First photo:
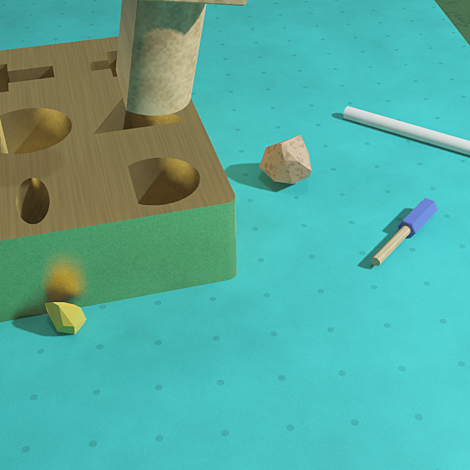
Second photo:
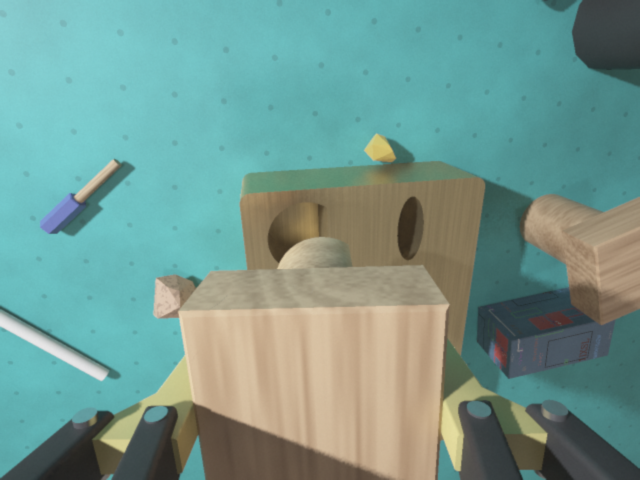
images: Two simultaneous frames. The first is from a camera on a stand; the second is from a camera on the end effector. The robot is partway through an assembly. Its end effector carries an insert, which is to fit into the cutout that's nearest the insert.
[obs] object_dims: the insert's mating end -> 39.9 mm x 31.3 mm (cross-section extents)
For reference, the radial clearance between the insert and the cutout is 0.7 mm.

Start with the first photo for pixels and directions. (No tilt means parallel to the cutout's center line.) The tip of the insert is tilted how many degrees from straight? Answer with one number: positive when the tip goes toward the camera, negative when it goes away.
-5.2°
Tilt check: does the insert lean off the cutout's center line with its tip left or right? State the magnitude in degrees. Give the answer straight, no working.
left, 10.7°
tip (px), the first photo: (146, 90)
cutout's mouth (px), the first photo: (157, 180)
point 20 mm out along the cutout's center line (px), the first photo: (154, 144)
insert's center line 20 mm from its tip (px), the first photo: (151, 49)
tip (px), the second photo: (322, 281)
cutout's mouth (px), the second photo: (305, 238)
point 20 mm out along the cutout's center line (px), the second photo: (310, 254)
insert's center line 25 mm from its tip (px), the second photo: (321, 309)
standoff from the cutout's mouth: 48 mm
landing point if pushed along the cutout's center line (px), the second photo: (307, 238)
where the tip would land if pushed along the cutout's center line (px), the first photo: (155, 180)
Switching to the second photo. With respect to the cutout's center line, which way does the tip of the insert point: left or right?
right
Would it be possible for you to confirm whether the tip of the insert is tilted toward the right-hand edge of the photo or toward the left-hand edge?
It is tilted toward the right-hand edge.
